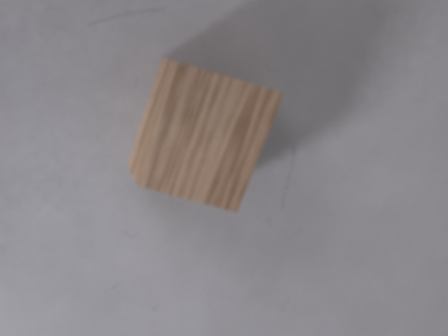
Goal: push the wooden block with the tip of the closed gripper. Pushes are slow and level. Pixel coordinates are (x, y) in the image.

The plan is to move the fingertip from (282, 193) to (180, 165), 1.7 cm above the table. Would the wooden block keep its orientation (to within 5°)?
No
